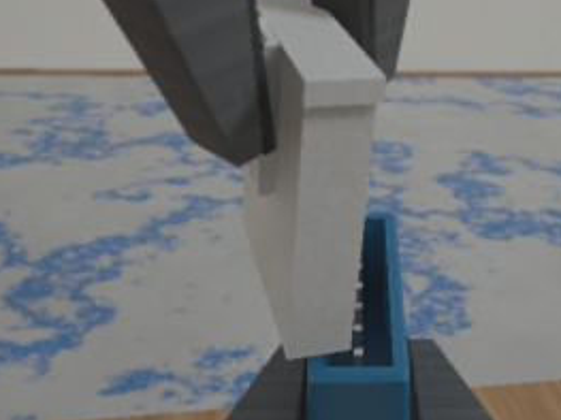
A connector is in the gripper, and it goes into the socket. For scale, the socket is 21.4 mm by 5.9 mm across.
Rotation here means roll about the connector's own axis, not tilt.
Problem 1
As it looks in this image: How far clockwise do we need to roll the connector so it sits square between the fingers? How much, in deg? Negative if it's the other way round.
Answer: -29
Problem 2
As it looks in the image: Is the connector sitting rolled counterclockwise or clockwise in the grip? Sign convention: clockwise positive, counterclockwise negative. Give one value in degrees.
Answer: 29
